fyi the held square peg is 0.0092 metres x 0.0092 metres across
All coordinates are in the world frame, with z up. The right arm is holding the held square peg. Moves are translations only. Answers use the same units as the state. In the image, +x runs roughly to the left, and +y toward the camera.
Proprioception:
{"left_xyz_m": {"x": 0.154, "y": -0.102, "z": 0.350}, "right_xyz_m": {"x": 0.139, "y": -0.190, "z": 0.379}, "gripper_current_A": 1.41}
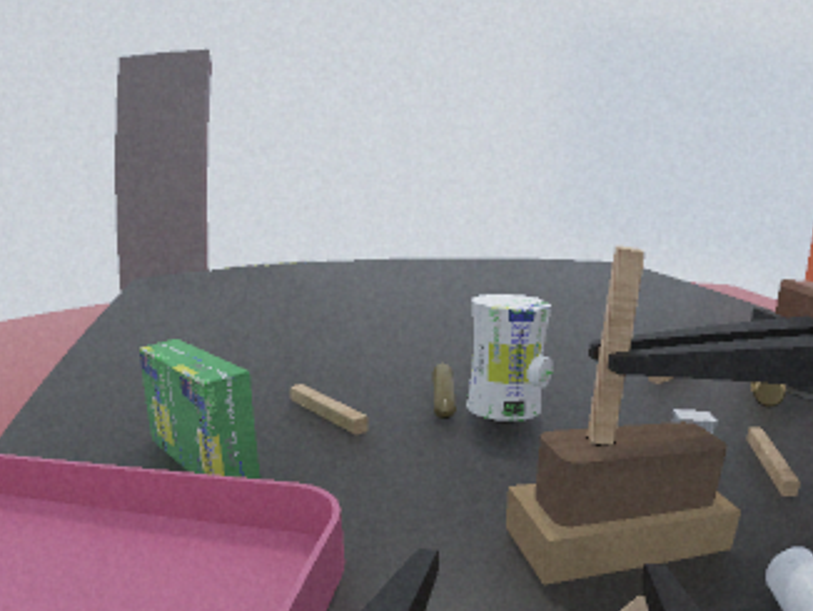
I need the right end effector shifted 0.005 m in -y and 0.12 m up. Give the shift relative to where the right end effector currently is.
{"x": 0.000, "y": -0.005, "z": 0.120}
